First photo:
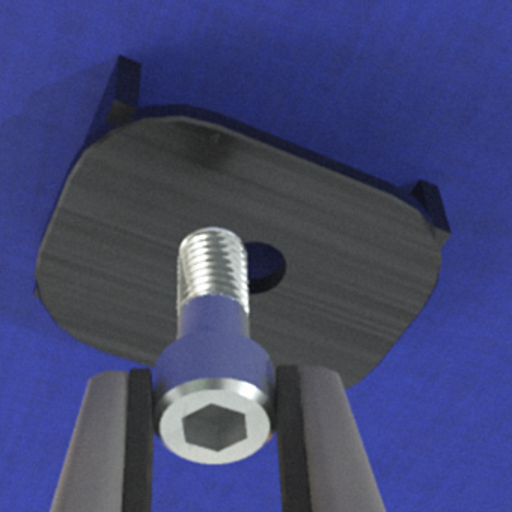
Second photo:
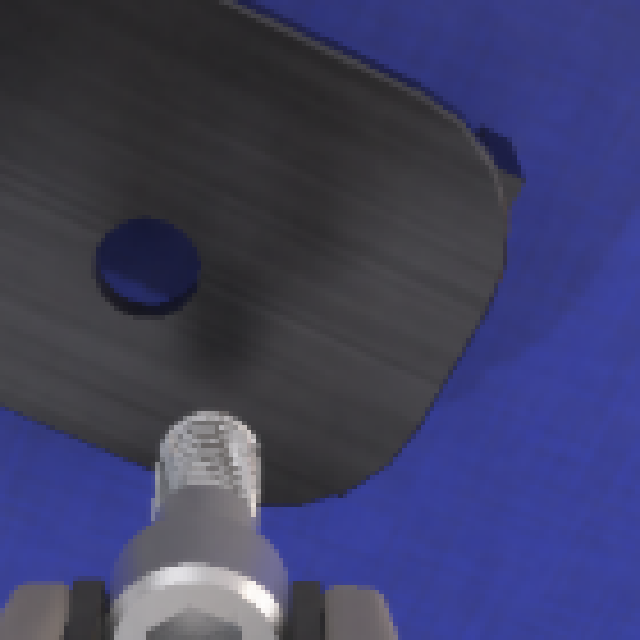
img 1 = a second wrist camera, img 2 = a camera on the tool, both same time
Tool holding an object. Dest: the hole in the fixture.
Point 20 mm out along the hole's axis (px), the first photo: [260, 374]
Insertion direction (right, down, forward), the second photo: [0.01, -0.46, 0.89]
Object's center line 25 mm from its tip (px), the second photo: [197, 628]
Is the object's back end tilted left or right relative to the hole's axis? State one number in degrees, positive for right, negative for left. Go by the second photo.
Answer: 0.2
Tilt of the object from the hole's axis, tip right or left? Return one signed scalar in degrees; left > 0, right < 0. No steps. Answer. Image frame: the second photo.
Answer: 0.2
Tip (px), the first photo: [212, 252]
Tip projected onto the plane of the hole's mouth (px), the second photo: [215, 394]
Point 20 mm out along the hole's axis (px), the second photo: [127, 373]
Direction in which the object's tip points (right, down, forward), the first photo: [0.00, -0.74, 0.67]
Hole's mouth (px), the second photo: [146, 269]
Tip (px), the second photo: [210, 454]
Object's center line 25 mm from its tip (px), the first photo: [214, 407]
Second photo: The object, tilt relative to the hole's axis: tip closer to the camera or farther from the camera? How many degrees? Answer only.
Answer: 0.0 degrees
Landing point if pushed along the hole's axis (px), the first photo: [211, 197]
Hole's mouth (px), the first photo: [253, 268]
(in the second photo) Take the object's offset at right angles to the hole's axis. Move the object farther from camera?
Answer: No
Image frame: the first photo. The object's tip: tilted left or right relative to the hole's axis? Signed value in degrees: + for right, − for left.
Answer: 0.2
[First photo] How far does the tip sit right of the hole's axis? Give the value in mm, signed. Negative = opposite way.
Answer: -5
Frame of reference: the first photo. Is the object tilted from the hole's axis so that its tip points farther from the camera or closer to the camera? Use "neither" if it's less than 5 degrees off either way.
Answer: neither
